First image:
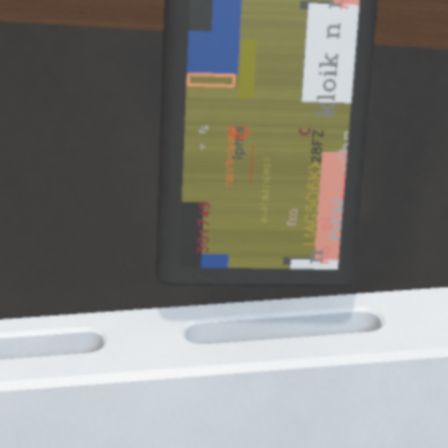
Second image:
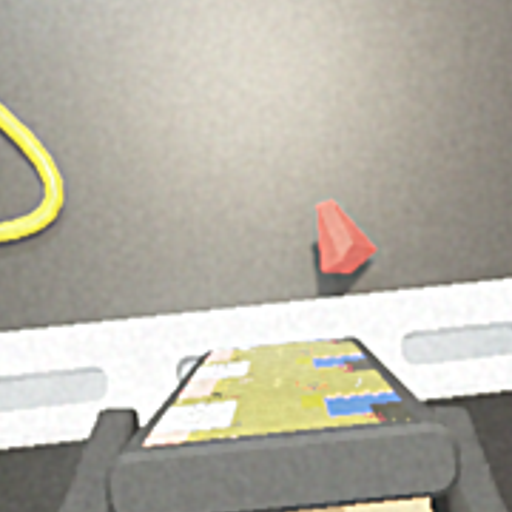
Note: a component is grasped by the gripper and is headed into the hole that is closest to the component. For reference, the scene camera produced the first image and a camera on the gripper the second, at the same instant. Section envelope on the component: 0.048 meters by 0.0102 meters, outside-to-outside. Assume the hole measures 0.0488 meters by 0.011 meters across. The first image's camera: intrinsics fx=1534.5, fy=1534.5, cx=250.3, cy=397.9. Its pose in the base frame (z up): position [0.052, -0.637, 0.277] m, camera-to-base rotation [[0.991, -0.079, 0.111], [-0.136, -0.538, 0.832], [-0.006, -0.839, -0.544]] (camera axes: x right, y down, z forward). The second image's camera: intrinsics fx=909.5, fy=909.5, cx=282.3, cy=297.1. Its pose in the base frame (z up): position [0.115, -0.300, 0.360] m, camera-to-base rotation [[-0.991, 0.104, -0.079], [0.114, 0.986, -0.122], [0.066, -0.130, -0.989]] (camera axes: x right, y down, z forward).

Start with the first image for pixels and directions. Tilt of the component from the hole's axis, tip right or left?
left
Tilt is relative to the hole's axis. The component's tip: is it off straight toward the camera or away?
Toward, by 10.1°.
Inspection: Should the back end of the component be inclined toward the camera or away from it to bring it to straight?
The back end should be inclined 10.1° toward the camera.
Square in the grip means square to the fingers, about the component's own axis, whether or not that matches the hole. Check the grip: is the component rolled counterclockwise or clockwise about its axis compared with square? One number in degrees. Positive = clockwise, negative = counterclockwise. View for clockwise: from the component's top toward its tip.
-5.8
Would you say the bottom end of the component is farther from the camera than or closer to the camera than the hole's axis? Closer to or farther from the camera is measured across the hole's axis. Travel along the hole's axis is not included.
closer
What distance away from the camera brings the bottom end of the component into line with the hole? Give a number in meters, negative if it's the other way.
+0.001
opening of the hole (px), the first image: (283, 325)
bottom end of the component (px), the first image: (254, 281)
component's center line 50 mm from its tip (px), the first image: (267, 73)
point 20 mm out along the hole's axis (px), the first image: (284, 252)
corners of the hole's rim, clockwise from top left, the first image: (182, 321), (376, 307), (385, 329), (187, 344)
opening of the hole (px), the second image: (256, 365)
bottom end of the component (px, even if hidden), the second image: (282, 359)
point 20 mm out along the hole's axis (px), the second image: (259, 361)
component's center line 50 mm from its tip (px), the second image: (282, 383)
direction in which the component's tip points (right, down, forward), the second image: [0.00, -0.04, 1.00]
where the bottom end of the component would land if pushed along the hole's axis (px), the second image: (280, 362)
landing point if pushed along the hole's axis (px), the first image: (255, 327)
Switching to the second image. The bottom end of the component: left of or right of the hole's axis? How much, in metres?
right, 0.007 m
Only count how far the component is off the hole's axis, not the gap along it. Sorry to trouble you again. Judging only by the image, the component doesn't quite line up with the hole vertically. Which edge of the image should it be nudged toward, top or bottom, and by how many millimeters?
Bottom, 1 mm
